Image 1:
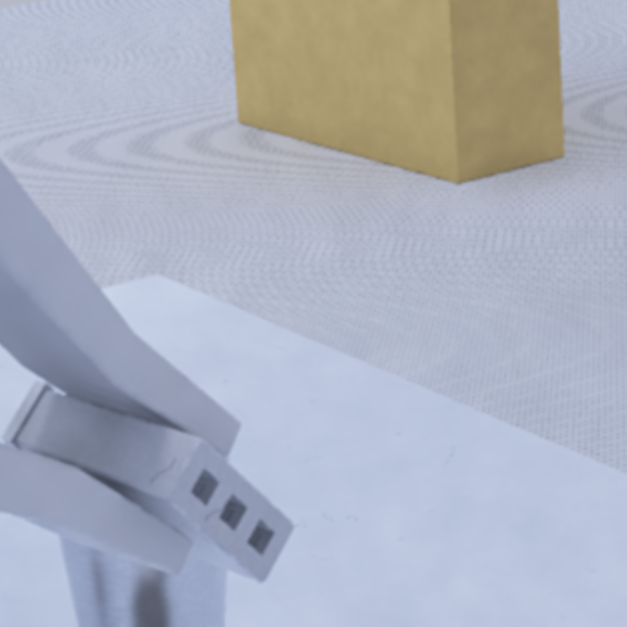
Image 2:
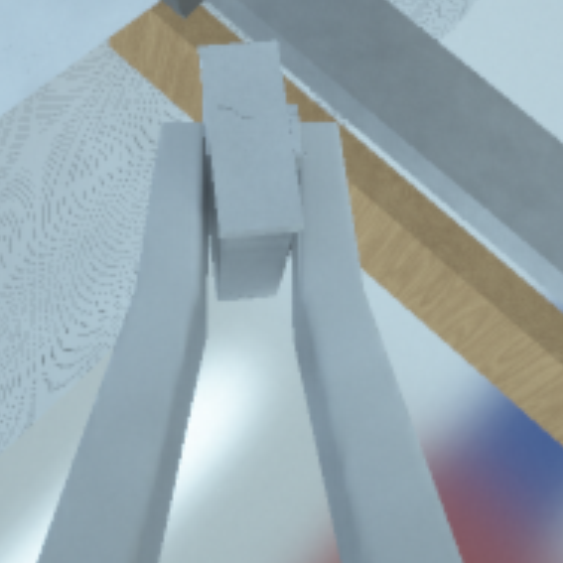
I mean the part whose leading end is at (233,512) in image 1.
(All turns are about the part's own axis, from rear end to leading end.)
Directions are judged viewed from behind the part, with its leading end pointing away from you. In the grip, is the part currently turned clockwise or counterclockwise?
Counterclockwise
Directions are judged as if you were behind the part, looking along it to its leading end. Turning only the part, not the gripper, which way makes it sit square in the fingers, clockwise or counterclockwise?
Clockwise
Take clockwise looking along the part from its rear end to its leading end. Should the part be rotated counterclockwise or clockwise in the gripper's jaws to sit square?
Clockwise
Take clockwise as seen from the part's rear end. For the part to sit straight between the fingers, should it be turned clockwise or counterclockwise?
Clockwise
